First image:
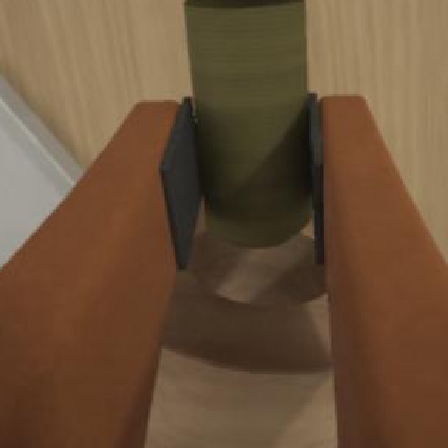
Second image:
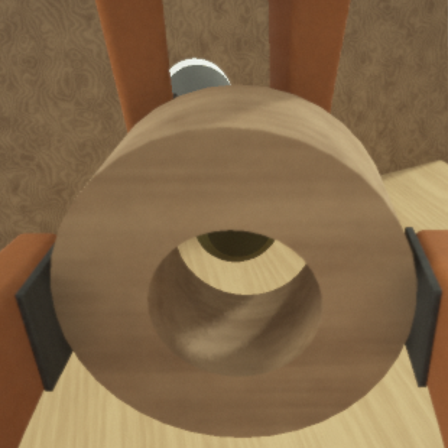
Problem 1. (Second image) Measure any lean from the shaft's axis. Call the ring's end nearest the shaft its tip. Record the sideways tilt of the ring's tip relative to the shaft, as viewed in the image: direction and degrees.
Right, 11°
